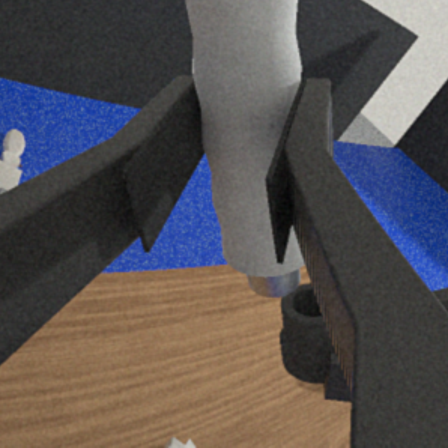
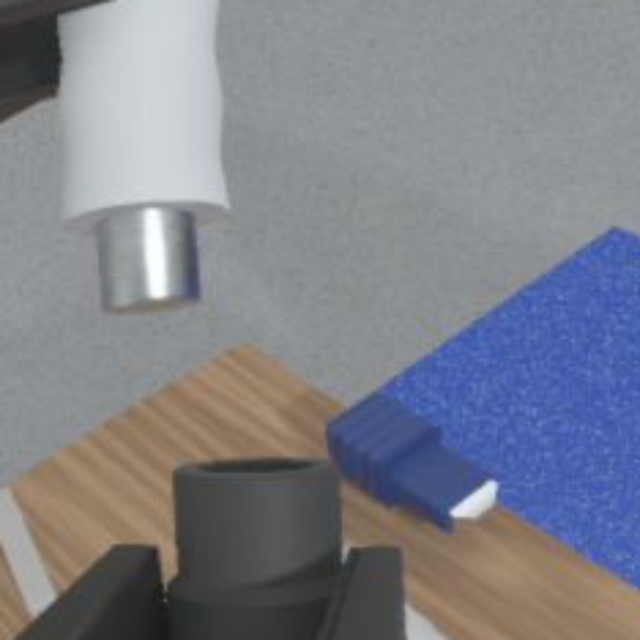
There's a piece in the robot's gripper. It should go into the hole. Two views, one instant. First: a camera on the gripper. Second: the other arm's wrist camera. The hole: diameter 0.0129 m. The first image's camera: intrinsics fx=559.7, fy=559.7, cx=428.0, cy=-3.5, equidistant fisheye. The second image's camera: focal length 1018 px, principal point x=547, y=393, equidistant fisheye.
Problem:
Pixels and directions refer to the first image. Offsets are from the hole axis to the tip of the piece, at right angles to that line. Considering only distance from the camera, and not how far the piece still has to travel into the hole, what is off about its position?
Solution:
It is too close to the camera
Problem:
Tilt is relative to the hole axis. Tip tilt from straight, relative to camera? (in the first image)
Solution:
5° away from the camera.
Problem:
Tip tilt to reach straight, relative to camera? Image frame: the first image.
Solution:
5° toward the camera.
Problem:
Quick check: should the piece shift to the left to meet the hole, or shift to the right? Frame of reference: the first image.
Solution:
It should shift to the right.
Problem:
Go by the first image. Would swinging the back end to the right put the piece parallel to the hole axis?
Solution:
yes
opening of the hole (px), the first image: x=314, y=301
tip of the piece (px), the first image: x=274, y=281
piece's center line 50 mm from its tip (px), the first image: x=248, y=87
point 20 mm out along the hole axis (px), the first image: x=311, y=242
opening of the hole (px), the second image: x=255, y=466
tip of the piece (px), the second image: x=152, y=306
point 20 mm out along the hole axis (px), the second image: x=252, y=286
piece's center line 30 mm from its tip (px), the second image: x=138, y=72
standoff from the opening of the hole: 18 mm
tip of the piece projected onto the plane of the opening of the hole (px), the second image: x=155, y=457
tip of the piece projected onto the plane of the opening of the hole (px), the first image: x=281, y=337
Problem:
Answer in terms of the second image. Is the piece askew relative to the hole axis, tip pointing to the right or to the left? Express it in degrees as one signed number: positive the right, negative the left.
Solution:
5
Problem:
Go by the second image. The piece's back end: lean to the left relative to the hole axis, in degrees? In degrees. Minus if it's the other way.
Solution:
5
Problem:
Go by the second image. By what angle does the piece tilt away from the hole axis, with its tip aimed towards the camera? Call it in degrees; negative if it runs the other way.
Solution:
4
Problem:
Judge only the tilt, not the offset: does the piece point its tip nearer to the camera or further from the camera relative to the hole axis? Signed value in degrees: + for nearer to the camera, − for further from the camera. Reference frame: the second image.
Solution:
4
